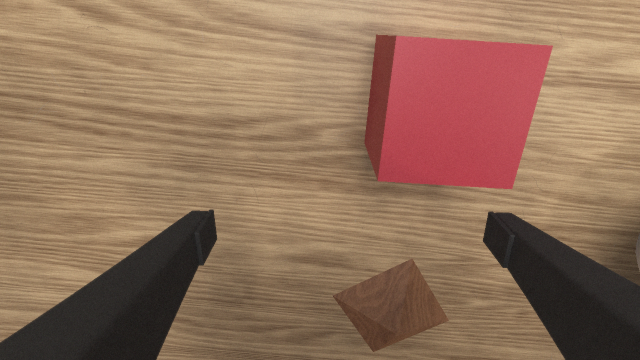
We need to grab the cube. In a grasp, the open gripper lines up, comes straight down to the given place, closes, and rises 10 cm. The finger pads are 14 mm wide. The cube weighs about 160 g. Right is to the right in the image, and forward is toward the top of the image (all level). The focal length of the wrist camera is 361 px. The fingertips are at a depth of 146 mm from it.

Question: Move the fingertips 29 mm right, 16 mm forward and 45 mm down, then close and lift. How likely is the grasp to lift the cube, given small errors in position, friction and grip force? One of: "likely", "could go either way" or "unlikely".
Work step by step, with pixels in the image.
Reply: Open fingertips: [294, 152] and [512, 153]
Their height above the table: 20 mm
Way in: clear.
The fingers overlap it by 36 mm from their tips.
Width at the pads: 56 mm
Once gripped, the pads press on it about 5° from head-on.
Weight: about 160 g
Center of mass: [437, 104], 26 mm horizontally from the middle of where it's gripped
The pads can hold that.
Answer: likely

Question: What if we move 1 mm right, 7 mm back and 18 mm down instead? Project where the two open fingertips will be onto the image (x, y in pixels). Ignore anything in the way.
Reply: [229, 218] and [467, 220]

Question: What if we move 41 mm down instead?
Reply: [238, 184] and [451, 185]

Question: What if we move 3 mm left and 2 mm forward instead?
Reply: [207, 219] and [478, 221]

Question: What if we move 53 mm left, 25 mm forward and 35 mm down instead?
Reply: [119, 141] and [349, 142]
